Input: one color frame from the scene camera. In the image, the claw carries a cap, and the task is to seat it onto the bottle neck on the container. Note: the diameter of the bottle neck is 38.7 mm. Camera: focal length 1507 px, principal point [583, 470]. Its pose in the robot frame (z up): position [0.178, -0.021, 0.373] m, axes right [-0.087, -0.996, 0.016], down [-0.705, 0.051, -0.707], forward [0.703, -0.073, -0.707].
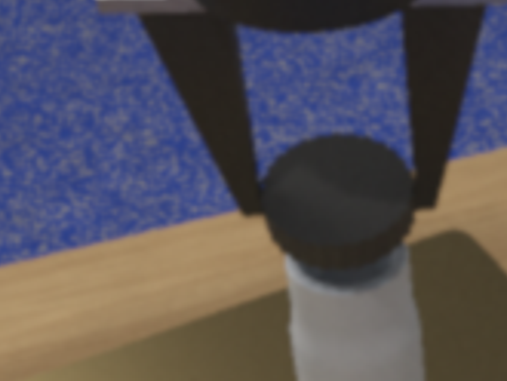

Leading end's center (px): [341, 213]
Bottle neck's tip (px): [346, 254]
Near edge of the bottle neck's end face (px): [351, 290]
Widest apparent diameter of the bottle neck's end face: 118 px
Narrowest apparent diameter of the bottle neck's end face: 70 px
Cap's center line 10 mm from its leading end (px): [337, 190]
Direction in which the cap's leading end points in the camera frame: [-0.02, 0.54, 0.84]
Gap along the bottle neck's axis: 16.5 mm
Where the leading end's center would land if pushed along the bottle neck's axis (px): [346, 256]
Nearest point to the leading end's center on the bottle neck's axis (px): [341, 211]
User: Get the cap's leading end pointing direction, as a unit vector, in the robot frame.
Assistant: [0.21, -0.01, -0.98]
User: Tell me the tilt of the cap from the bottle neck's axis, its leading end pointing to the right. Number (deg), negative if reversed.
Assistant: 2
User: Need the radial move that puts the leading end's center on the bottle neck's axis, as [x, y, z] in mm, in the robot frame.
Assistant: [0.8, -0.2, 0.0]
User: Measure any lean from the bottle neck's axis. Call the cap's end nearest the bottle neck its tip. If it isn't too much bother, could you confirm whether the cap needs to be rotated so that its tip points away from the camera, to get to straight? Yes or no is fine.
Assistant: No
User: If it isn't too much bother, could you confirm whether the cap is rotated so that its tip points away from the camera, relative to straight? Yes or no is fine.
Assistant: Yes
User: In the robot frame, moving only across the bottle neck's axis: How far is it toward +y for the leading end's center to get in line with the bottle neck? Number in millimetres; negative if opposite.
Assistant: -0.2
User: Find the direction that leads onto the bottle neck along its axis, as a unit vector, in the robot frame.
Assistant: [0.00, 0.00, -1.00]
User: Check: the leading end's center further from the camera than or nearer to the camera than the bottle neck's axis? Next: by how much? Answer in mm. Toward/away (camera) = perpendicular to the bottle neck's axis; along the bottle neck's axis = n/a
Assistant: 0.8 mm nearer
